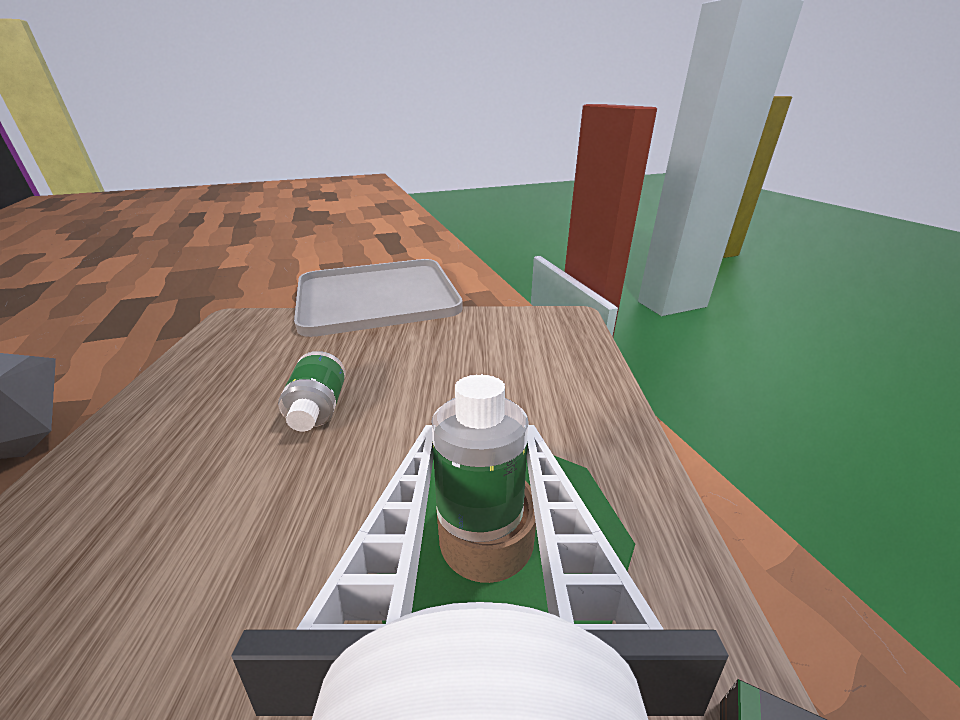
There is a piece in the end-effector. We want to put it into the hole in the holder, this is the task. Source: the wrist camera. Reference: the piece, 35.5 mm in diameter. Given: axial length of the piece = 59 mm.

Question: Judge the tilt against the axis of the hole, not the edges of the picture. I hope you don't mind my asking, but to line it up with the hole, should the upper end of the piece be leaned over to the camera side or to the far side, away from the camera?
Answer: Camera side
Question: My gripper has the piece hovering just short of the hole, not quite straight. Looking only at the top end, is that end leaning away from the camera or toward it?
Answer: Away from the camera.
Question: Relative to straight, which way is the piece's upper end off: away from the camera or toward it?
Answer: Its upper end is off away from the camera.
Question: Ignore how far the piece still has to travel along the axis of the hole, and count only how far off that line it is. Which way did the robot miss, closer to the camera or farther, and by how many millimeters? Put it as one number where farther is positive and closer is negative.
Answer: -14.7 mm
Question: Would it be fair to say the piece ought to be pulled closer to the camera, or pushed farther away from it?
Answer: pushed
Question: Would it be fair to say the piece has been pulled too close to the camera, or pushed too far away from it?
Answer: pulled
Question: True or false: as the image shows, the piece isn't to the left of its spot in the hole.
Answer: False
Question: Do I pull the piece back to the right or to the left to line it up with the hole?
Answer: right
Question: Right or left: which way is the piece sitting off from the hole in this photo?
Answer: left
